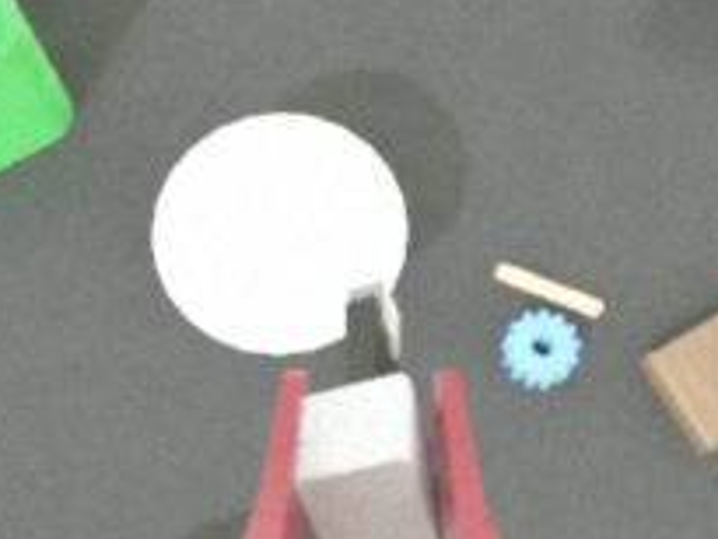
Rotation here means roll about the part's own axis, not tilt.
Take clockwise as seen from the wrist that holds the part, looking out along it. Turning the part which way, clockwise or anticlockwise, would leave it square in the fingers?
Clockwise
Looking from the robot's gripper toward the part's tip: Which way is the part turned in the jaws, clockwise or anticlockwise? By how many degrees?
Anticlockwise, 17°
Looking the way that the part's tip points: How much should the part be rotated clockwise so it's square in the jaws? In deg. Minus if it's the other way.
17
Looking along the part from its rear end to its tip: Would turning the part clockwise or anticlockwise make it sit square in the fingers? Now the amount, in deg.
Clockwise, 17°
